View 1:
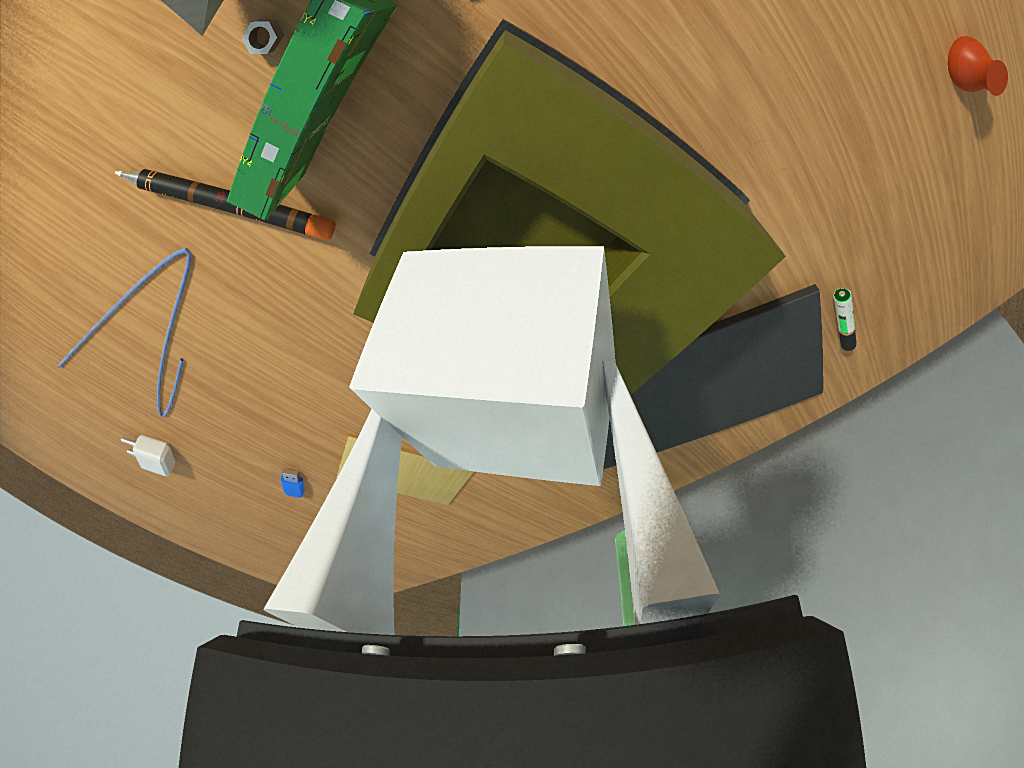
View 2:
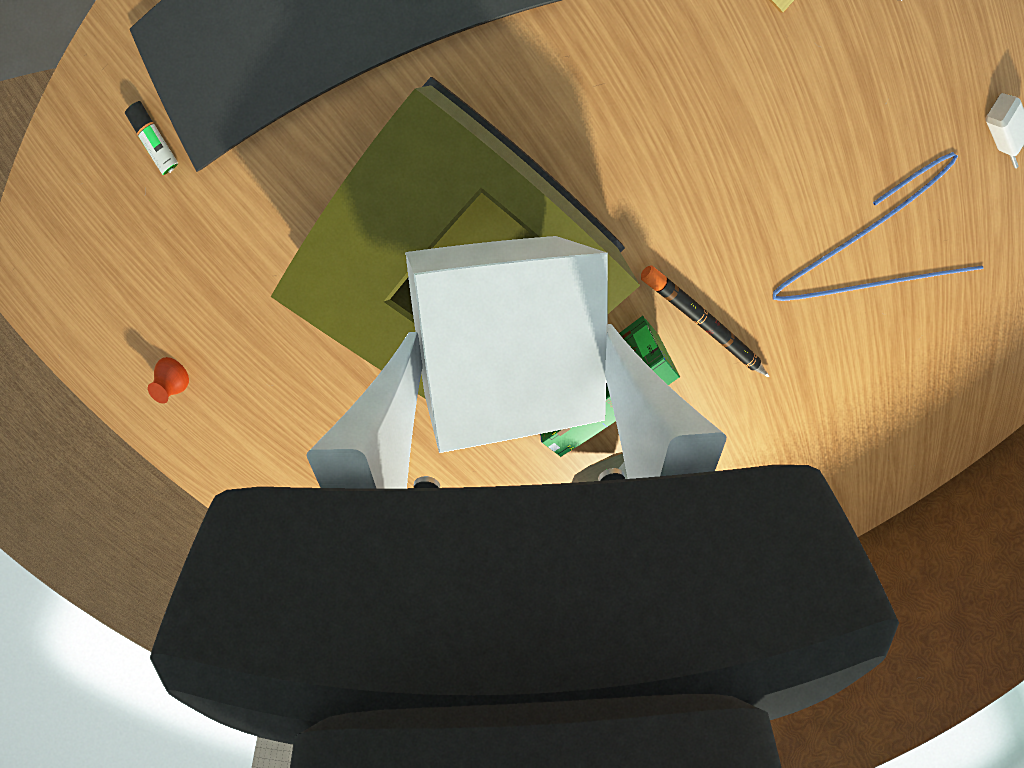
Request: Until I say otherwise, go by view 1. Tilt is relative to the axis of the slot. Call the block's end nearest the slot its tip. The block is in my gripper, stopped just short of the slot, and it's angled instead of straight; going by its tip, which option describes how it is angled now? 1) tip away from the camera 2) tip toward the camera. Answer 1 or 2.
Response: 2
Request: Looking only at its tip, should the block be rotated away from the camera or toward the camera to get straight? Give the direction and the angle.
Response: Away from the camera, 15.1°
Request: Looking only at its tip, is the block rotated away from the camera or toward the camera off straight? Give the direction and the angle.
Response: Toward the camera, 15.1°
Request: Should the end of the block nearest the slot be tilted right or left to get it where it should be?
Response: left
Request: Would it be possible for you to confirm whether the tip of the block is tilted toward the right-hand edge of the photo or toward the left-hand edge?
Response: It is tilted toward the right-hand edge.
